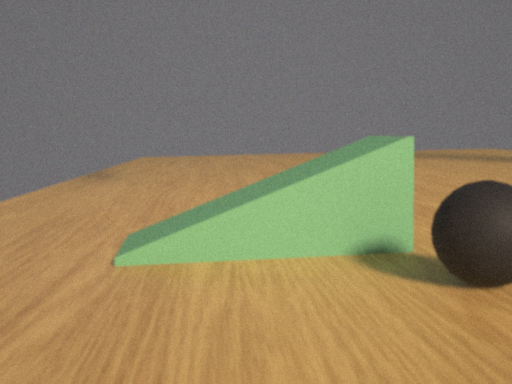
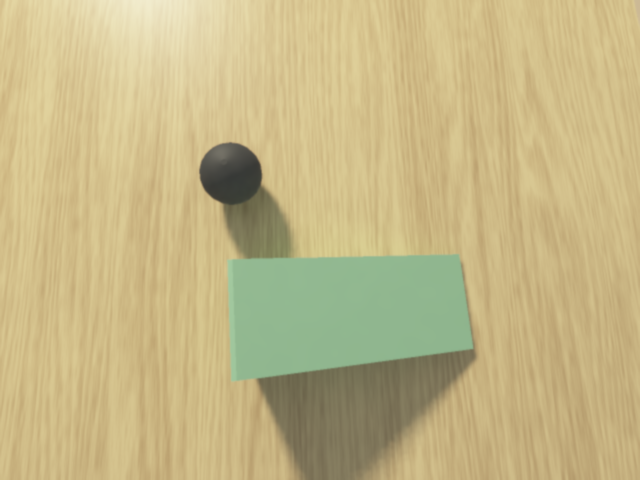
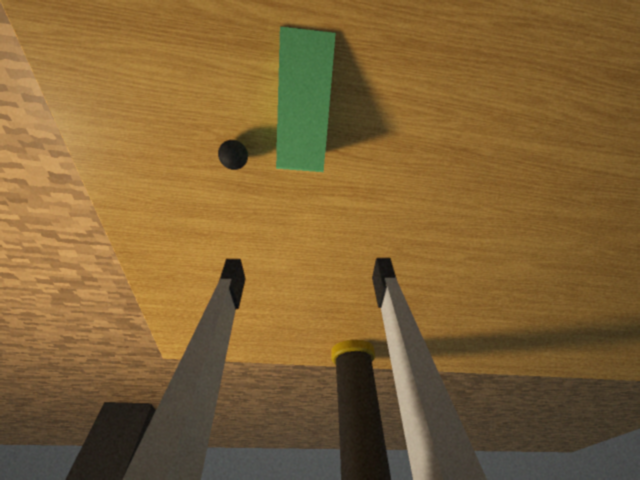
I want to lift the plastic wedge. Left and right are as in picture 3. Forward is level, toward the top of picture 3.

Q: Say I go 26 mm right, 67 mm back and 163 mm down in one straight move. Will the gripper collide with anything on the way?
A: No
